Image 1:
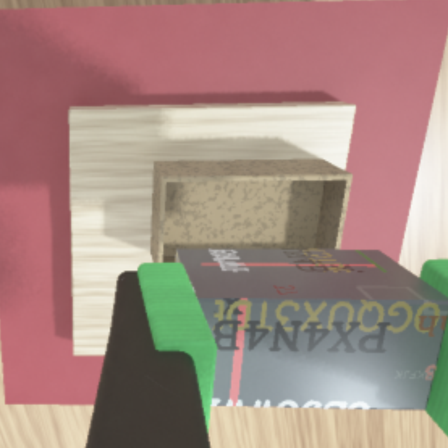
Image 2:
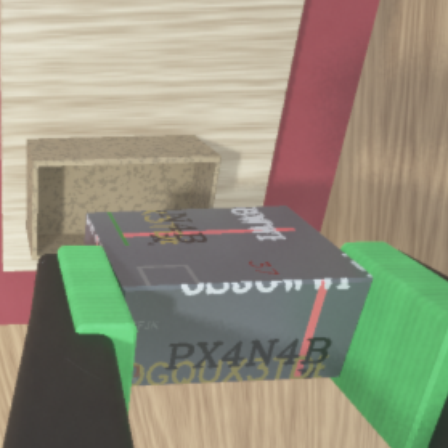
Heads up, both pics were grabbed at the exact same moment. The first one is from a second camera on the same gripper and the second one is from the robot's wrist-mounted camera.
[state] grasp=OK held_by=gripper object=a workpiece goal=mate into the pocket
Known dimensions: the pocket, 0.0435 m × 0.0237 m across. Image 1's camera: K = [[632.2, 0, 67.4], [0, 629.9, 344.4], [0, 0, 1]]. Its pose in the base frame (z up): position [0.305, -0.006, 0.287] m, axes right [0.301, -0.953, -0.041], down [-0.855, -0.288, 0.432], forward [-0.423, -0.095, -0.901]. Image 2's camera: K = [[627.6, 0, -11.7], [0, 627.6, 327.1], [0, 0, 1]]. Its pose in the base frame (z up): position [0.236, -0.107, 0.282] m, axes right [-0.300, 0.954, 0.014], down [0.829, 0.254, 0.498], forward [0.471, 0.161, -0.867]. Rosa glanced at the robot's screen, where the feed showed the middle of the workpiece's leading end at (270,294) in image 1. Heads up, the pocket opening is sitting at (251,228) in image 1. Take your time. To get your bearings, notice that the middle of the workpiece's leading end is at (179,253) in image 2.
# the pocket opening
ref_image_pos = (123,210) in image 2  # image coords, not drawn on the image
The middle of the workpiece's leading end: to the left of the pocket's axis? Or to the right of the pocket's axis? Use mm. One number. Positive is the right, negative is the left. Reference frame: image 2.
4

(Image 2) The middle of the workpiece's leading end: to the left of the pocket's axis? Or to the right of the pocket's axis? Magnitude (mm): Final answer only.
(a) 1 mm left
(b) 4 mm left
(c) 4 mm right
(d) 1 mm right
c
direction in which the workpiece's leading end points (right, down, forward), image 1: [0.07, -0.40, 0.92]
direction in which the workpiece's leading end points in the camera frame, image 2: [-0.05, -0.53, 0.85]

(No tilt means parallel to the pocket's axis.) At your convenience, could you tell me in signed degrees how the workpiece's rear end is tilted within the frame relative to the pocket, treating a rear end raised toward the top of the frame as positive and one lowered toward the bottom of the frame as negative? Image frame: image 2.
-2°

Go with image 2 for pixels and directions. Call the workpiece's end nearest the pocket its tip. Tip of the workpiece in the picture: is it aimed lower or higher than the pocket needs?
higher

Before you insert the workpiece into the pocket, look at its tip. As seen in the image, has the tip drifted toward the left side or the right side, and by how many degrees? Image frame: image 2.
The left side, 2 degrees
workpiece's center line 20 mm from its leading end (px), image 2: (214,302)
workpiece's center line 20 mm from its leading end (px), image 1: (295,331)
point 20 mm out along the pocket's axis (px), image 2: (140,240)
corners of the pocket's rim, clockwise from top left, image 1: (166,182), (347,179), (331,272), (162,273)
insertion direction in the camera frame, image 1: [0.04, -0.43, 0.90]
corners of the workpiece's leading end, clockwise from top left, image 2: (88,214), (282,207), (262,288), (82,295)
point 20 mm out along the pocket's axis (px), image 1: (270,252)

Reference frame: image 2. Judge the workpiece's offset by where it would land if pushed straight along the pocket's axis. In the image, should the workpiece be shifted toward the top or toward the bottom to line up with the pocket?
Toward the bottom
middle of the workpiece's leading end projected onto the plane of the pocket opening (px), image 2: (139,196)

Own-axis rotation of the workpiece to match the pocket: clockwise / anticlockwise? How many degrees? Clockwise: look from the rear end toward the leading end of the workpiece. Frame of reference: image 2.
0 degrees
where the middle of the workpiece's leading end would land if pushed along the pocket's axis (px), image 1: (234,243)

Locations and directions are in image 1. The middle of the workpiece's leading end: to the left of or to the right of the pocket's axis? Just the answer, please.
left

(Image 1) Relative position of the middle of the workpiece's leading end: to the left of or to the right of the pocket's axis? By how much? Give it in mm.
left, 4 mm
